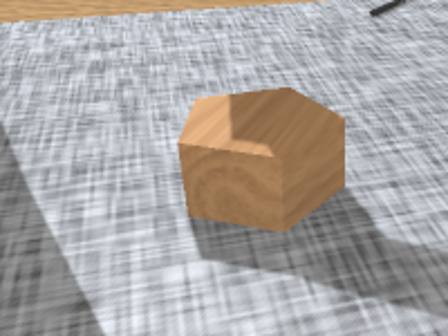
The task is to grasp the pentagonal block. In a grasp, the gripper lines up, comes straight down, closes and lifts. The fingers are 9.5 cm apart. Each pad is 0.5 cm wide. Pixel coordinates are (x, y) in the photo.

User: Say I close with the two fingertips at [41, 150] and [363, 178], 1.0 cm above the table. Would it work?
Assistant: Yes.
